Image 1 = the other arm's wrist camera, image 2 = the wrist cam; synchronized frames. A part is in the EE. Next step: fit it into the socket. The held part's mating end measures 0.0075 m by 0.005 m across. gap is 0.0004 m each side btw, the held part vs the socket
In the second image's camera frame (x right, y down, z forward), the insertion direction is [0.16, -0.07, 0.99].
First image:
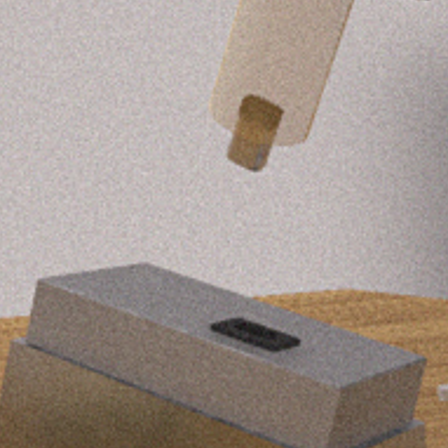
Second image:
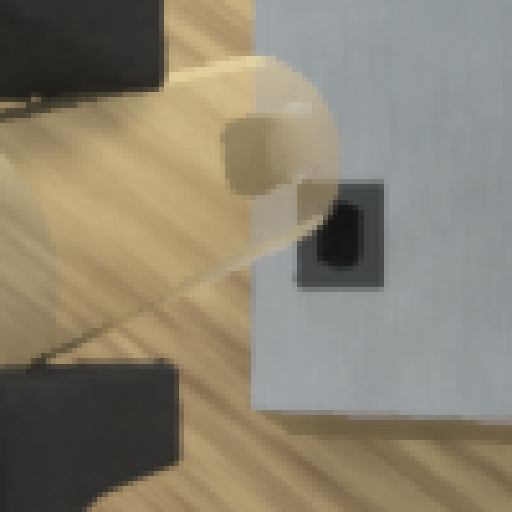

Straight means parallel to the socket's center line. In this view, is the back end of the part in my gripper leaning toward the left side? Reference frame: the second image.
Yes

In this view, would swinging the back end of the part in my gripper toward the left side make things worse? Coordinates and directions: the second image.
Yes

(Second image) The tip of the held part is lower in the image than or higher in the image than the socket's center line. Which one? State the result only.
higher

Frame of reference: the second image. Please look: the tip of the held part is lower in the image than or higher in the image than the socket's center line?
higher

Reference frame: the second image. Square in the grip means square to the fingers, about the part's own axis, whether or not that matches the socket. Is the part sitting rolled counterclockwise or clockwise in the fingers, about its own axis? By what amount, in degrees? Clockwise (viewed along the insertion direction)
2 degrees clockwise

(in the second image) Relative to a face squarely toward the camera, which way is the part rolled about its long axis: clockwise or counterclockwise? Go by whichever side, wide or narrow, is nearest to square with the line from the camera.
clockwise

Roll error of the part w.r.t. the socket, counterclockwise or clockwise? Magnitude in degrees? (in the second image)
4 degrees counterclockwise

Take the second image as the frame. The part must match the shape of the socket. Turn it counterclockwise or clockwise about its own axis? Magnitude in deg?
4 degrees clockwise

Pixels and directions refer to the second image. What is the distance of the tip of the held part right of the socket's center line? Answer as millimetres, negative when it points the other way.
1

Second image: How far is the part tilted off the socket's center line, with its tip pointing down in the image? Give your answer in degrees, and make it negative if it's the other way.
-13

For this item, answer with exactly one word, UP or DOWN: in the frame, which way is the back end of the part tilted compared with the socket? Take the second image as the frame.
DOWN
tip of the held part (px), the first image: (245, 161)
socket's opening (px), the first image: (256, 330)
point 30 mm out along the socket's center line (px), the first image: (291, 171)
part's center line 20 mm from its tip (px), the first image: (275, 64)
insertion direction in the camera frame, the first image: [-0.19, 0.96, 0.20]
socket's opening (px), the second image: (338, 235)
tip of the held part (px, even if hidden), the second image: (300, 138)
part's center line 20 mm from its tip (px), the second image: (202, 172)
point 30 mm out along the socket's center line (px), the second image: (287, 235)
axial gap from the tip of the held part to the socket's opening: 29 mm
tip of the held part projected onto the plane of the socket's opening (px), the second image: (348, 155)
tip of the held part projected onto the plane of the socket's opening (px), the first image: (211, 313)
